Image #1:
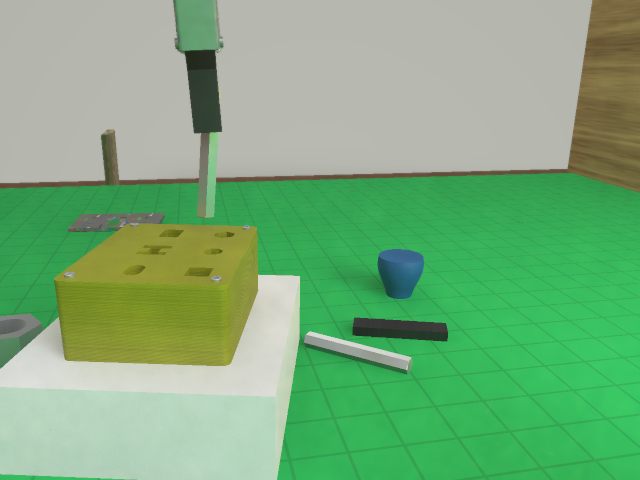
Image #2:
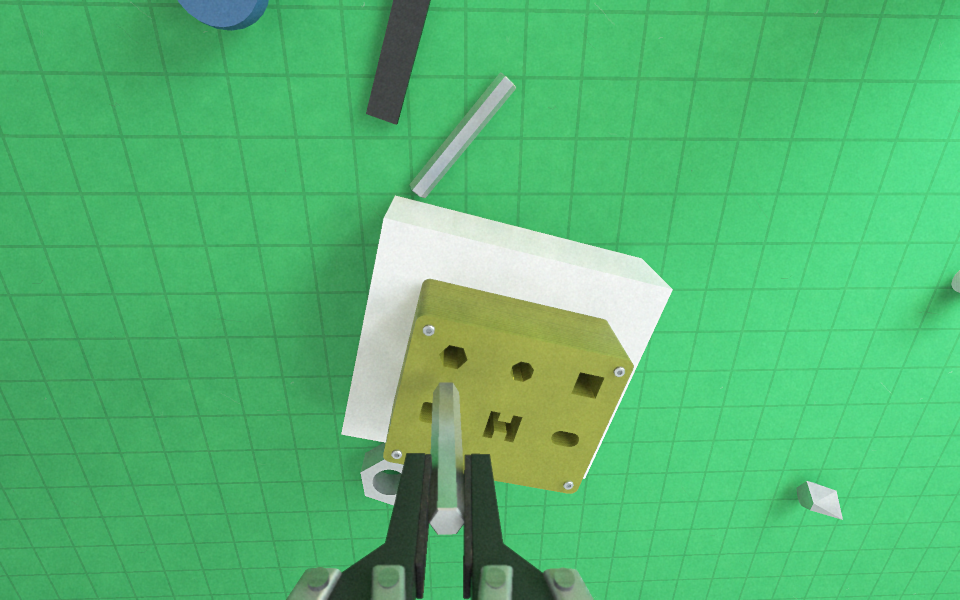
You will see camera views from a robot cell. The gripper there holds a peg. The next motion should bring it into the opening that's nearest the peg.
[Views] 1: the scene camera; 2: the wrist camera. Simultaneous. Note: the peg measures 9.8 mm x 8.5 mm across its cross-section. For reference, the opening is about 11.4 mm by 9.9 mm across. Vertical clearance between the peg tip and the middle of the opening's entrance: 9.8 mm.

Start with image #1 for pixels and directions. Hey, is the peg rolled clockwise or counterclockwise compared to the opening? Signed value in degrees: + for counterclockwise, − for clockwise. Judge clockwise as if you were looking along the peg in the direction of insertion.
+13
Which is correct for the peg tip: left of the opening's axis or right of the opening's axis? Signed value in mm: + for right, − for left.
-9.3
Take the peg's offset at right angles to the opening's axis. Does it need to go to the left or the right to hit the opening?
right
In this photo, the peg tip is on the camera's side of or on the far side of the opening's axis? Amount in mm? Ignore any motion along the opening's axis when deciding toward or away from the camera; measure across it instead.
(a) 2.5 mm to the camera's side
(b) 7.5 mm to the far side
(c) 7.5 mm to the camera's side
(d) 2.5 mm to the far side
d
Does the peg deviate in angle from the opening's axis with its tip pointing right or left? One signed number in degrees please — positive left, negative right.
+5
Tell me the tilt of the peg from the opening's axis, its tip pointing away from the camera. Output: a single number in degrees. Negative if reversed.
+1
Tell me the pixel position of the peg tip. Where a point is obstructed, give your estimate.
(205, 216)
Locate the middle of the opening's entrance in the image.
(224, 234)
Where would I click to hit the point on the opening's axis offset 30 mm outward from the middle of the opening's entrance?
(222, 178)
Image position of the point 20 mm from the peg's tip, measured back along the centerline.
(207, 178)
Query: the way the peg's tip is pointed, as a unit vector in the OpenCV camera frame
[-0.11, 0.95, 0.31]
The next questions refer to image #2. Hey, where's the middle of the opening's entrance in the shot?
(453, 357)
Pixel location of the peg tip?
(446, 391)
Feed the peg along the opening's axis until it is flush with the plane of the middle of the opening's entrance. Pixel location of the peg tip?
(446, 377)
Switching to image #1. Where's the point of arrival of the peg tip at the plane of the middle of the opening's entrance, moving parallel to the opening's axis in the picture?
(206, 234)
